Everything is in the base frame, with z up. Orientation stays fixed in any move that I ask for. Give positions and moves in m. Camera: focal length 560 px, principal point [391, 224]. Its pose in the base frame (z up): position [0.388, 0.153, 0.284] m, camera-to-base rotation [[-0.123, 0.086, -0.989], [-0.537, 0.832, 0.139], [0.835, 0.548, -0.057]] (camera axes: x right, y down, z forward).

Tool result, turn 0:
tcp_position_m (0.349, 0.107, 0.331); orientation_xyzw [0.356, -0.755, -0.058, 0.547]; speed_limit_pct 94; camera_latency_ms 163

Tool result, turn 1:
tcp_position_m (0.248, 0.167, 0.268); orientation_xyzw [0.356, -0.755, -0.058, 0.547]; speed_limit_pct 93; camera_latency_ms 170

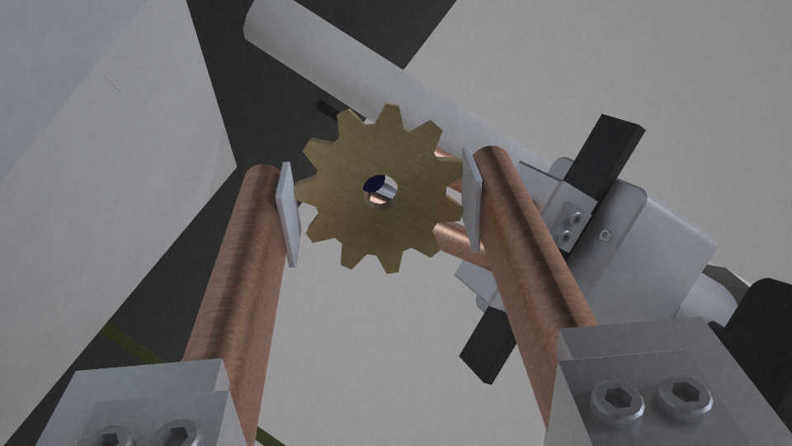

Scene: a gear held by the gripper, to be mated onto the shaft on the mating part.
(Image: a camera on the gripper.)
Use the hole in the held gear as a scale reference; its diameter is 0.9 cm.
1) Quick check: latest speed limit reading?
93%
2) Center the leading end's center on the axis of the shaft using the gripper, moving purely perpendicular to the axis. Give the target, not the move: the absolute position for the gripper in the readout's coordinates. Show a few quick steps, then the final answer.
Now at (0.248, 0.167, 0.268)
Move by (0.001, 0.000, -0.003)
x: 0.248 + 0.001 = 0.249
y: 0.167 + 0.000 = 0.167
z: 0.268 - 0.003 = 0.265
=> (0.249, 0.167, 0.265)
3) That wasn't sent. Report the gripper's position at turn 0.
(0.349, 0.107, 0.331)
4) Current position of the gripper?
(0.248, 0.167, 0.268)
